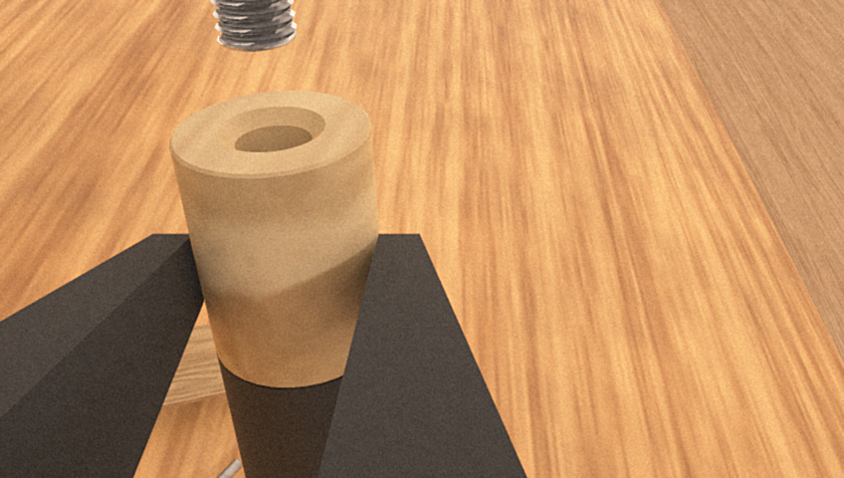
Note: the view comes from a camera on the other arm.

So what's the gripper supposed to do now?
It's lined up and straight, so guide it straight in.
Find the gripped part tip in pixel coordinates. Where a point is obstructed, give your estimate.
(258, 39)
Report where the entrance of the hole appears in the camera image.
(271, 128)
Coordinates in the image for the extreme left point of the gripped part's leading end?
(219, 43)
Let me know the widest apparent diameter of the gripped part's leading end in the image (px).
77 px
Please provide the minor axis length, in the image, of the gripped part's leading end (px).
24 px
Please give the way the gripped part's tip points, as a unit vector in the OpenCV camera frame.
[0.02, 0.84, 0.54]
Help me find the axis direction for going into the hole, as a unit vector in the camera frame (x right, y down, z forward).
[0.02, 0.84, 0.54]
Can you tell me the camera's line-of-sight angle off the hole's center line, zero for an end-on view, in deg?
66 deg
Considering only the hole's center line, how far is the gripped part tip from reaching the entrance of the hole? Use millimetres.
12.2 mm
